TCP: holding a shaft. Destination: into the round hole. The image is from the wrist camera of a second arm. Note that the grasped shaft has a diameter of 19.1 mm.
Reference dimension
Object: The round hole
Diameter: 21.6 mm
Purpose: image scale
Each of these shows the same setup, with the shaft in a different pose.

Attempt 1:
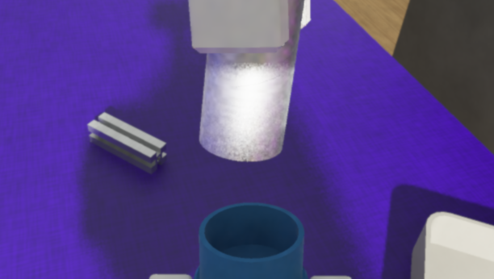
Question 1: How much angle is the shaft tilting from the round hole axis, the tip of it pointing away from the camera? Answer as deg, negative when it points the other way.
3
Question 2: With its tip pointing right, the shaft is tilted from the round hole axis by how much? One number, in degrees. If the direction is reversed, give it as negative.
-6
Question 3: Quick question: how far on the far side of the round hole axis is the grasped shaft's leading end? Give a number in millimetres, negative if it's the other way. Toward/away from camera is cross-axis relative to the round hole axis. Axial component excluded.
5.4
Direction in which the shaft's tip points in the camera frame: [-0.12, 0.94, 0.32]
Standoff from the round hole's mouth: 19.5 mm

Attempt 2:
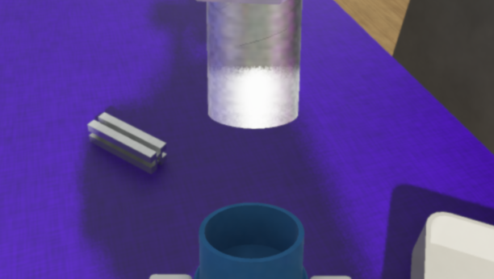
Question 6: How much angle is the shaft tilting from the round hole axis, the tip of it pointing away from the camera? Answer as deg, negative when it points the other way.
0
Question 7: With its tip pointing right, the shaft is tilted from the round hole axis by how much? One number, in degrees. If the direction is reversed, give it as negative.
0
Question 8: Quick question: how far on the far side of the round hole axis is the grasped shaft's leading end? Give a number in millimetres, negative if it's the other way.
0.0
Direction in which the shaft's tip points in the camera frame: [-0.02, 0.96, 0.27]
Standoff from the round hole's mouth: 28.5 mm

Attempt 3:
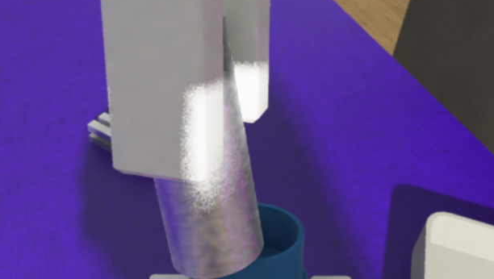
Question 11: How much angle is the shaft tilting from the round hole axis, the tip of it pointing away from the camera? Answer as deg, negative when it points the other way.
-2
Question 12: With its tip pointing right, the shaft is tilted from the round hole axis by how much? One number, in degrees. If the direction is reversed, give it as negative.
9
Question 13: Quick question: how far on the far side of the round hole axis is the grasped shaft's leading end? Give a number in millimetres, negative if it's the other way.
-9.9
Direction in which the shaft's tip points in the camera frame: [0.15, 0.96, 0.24]
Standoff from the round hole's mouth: 1.8 mm

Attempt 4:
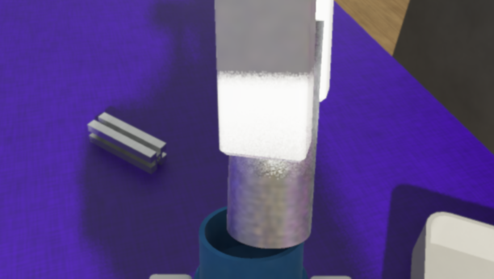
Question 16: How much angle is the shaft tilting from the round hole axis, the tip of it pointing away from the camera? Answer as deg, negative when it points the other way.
-6
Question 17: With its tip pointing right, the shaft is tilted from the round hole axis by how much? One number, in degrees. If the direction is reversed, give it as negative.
-2
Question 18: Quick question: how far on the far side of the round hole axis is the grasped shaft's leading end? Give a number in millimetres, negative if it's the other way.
-0.8
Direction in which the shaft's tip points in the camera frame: [-0.04, 0.98, 0.17]
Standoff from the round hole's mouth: 1.2 mm

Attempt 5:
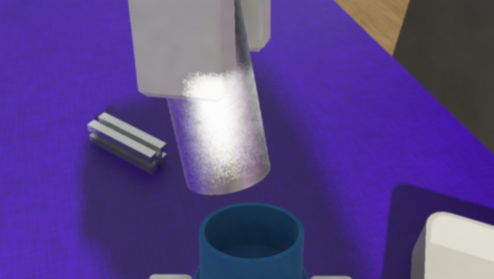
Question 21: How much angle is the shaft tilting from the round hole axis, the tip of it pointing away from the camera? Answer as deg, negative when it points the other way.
-1
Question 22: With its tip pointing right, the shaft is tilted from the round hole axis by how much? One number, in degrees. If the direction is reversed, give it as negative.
11
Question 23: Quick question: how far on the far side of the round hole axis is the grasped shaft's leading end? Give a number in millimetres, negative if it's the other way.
1.8
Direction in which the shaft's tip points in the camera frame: [0.17, 0.95, 0.26]
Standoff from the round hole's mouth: 13.2 mm
